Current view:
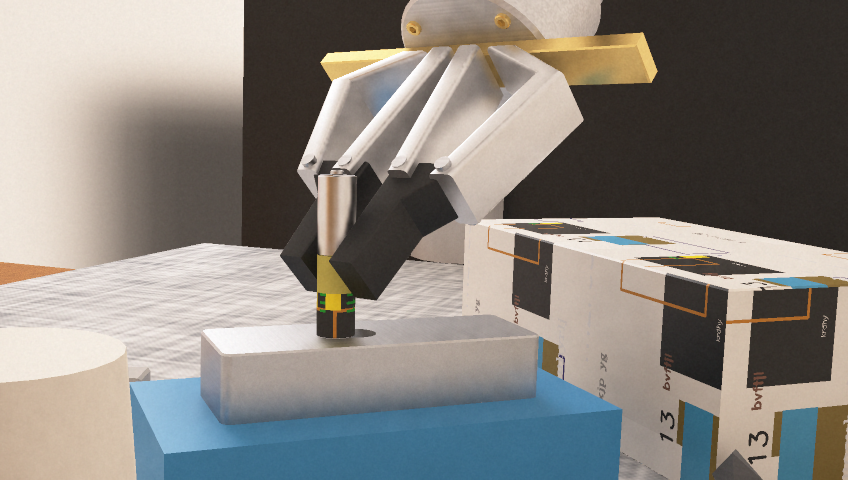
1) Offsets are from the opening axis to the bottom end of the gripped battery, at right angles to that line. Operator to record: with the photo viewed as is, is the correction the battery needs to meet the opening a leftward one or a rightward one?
Rightward
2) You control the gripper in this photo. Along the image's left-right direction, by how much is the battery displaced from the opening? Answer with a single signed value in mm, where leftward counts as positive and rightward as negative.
+6 mm
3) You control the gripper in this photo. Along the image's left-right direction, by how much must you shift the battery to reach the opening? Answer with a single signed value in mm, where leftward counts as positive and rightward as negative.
-6 mm
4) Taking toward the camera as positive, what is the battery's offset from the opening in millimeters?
5 mm
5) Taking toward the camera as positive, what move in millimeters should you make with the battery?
-5 mm
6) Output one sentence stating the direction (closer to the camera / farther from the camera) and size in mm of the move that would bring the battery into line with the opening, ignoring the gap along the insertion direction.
Move it 5 mm farther from the camera.
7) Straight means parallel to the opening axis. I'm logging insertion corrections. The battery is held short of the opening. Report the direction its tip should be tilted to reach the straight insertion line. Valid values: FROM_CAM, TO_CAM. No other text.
FROM_CAM
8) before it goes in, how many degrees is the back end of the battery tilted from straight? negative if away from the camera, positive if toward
-2°
